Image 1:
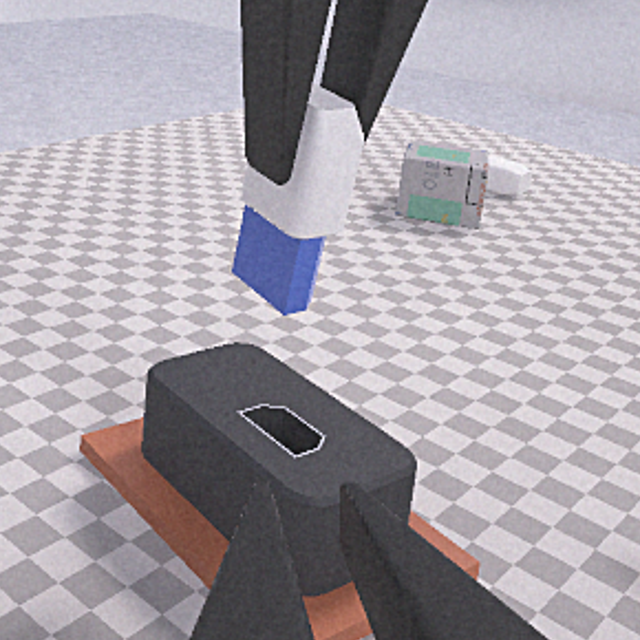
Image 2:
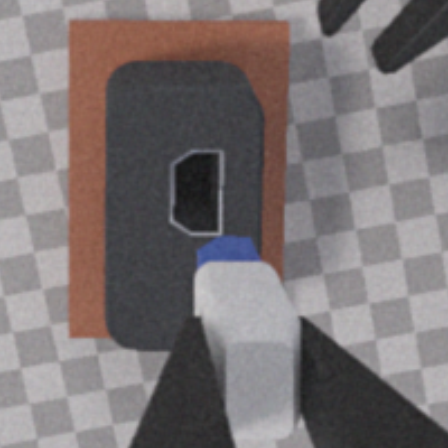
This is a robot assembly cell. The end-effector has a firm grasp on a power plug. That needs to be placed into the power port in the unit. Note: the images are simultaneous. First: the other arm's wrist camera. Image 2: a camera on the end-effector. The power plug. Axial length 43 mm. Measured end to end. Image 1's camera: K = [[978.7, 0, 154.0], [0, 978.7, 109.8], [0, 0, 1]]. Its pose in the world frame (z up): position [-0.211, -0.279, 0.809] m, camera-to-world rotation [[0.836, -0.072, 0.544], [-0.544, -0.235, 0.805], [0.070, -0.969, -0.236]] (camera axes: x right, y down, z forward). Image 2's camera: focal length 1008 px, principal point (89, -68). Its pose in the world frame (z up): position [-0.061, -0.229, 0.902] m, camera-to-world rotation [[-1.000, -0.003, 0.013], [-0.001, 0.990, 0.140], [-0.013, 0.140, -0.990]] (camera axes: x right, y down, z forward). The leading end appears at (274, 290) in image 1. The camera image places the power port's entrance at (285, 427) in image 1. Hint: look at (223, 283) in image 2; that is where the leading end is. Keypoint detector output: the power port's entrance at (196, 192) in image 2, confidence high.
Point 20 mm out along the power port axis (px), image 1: (295, 340)
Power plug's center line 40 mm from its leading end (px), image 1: (313, 109)
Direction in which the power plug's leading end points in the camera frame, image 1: [-0.14, 0.93, 0.35]
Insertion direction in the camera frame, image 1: [-0.07, 0.97, 0.24]
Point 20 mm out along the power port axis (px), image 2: (206, 234)
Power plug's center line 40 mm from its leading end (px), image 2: (256, 381)
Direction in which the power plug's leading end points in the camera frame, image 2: [0.01, 0.00, 1.00]
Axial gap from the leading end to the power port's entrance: 29.4 mm
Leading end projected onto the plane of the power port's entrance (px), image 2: (206, 216)
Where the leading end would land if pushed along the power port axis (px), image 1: (261, 418)

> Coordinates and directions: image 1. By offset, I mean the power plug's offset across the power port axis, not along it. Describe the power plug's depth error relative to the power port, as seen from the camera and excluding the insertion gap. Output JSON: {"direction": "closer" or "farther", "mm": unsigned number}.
{"direction": "farther", "mm": 2.3}

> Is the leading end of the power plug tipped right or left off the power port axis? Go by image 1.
Left

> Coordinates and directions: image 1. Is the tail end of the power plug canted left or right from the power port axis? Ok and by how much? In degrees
Right, 5°

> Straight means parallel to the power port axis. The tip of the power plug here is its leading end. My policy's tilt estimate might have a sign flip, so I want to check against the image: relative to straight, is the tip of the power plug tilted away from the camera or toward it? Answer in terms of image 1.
The tip is tilted away from the camera.

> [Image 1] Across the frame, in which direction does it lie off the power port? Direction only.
left

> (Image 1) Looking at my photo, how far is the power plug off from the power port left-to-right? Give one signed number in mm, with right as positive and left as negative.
-5.2 mm
